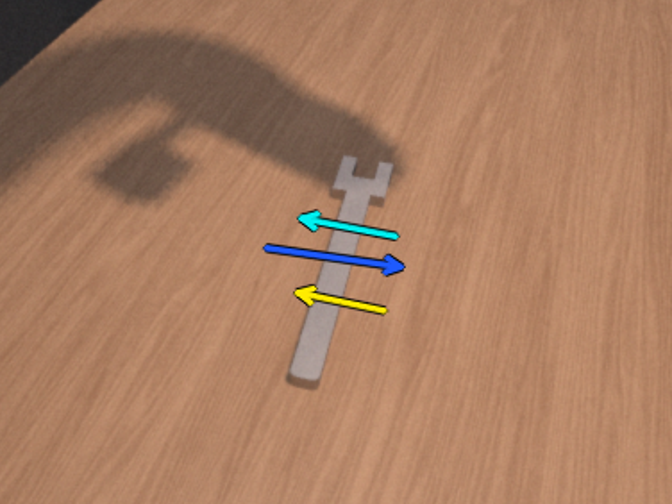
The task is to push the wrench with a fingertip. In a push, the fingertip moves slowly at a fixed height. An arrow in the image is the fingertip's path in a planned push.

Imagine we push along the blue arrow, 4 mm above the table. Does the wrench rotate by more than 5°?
Yes

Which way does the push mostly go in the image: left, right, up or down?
right
